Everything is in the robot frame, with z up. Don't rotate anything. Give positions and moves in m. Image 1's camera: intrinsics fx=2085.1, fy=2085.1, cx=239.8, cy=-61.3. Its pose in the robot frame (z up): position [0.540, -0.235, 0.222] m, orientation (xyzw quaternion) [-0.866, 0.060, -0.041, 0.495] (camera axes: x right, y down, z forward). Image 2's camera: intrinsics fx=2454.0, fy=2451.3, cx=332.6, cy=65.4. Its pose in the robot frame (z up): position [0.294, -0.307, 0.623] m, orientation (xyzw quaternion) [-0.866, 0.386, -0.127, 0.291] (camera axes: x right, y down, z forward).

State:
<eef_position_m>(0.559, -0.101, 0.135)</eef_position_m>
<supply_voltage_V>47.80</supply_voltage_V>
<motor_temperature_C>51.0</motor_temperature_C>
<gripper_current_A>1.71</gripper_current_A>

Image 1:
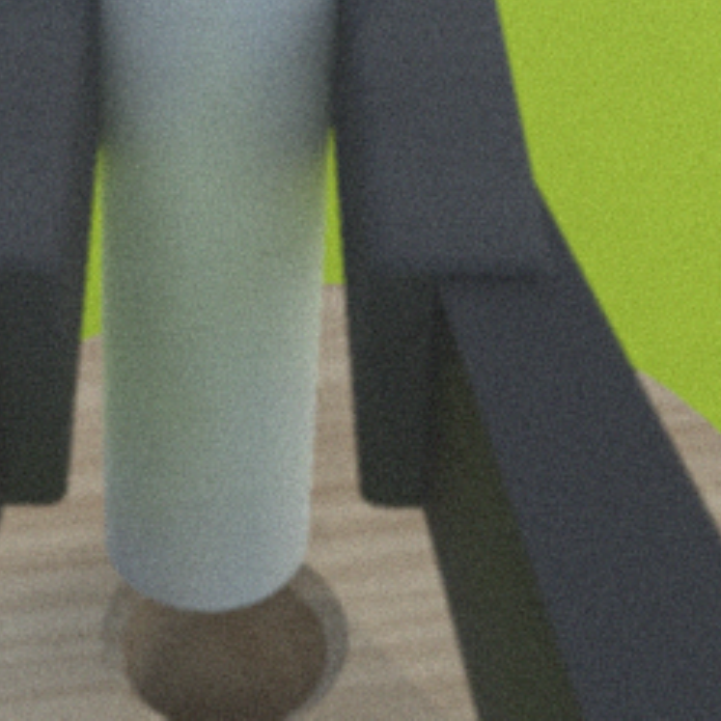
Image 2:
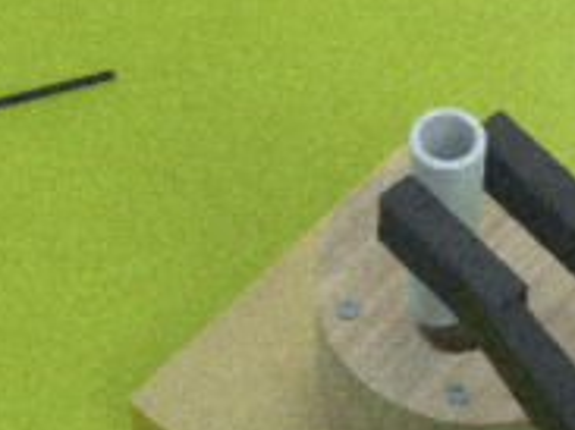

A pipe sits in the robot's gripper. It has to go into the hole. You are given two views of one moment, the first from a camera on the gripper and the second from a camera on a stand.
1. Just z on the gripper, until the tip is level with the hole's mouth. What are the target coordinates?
(0.559, -0.101, 0.128)
